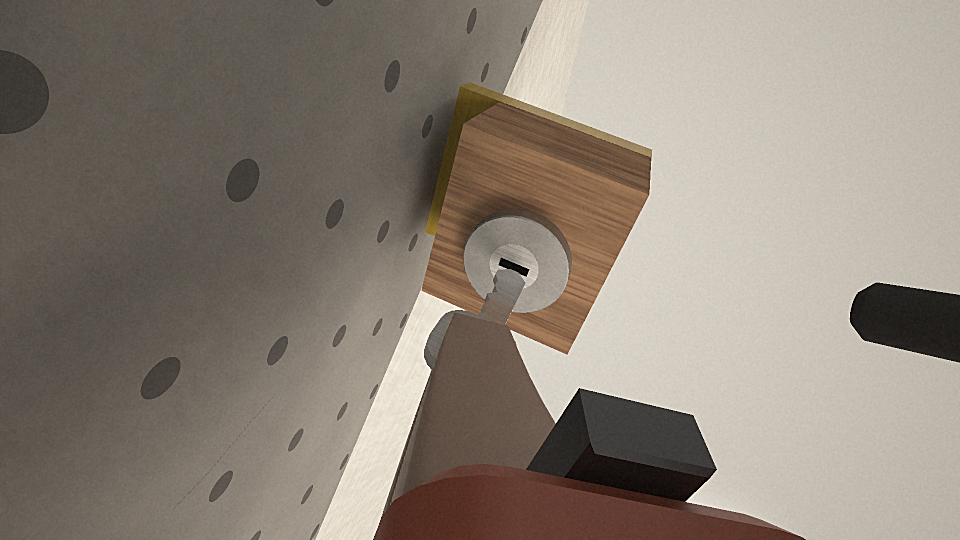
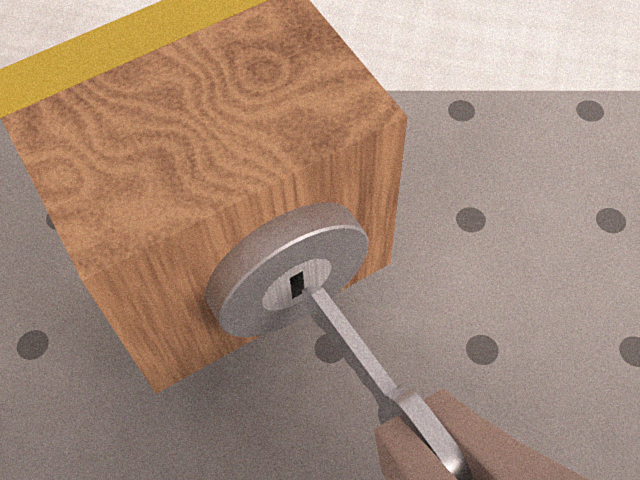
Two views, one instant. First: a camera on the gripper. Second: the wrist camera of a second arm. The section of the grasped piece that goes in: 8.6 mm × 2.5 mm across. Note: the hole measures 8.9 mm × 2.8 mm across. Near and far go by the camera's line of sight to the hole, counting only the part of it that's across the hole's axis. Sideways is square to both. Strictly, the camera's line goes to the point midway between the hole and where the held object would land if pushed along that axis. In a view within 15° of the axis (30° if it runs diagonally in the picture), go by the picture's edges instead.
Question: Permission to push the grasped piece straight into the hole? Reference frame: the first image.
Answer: No. Tilt the grasped piece's tail end 2.9° closer to the camera, pivoting on its tip. Turn it 2.8° counterclockwise, as seen from its tail end. Shift the grasped piece 0.8 mm left and 0.9 mm closer to the camera. Then guide it straight in.
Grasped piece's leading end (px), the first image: [513, 274]
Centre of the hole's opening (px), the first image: [513, 267]
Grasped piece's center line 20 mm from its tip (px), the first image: [491, 313]
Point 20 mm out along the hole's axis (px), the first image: [493, 302]
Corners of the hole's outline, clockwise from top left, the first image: [501, 257], [529, 269], [526, 276], [498, 265]
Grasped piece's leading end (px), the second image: [307, 289]
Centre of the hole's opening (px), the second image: [297, 285]
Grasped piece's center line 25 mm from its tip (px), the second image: [389, 400]
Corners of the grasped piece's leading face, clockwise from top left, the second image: [301, 289], [313, 283], [313, 289], [301, 296]
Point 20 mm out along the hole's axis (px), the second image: [355, 373]
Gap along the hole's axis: 2.1 mm
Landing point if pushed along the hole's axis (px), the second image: [301, 280]
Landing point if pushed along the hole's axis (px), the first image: [515, 270]
